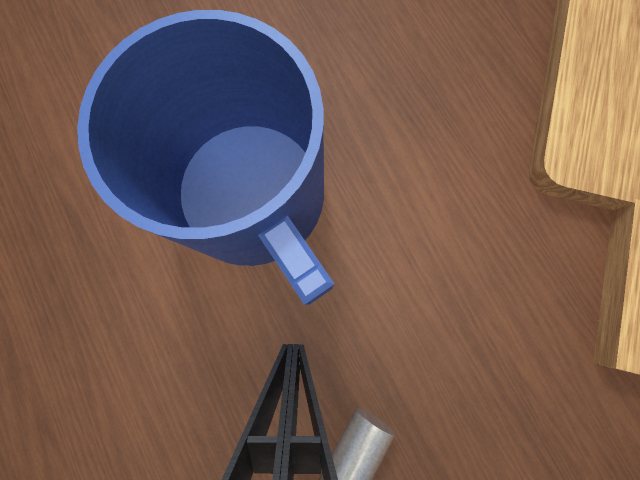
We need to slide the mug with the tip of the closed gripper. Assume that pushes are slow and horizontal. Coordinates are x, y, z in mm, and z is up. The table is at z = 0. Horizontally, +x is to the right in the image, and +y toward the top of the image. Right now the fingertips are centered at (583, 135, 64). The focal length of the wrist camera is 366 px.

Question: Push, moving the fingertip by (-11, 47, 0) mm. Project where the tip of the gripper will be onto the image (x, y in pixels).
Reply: (262, 215)

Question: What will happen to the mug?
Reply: It slides, and turns counterclockwise by about 5° (seen from above).
